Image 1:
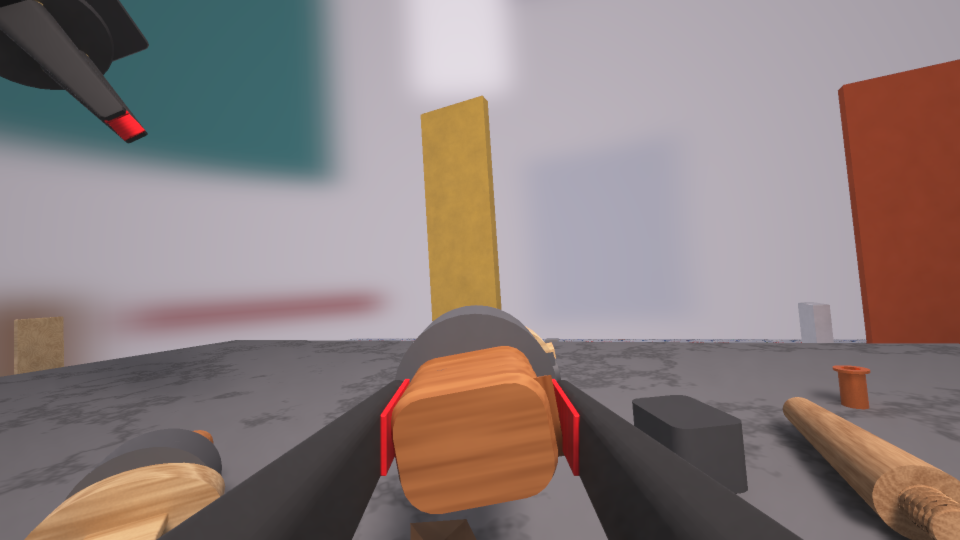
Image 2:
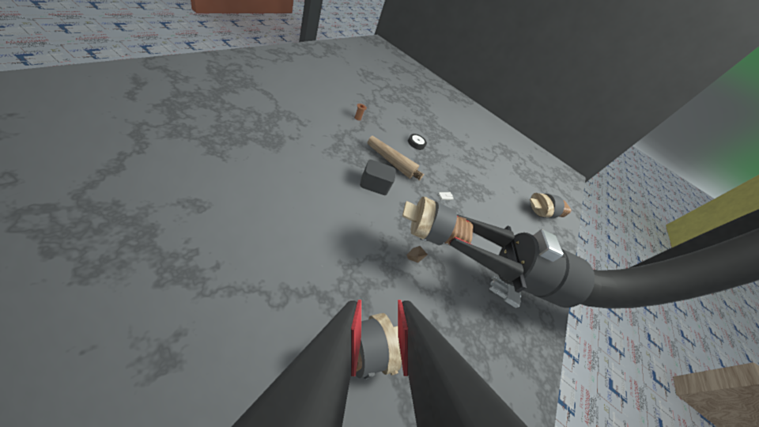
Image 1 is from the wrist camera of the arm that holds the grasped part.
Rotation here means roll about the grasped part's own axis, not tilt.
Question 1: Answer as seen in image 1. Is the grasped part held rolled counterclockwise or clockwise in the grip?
counterclockwise
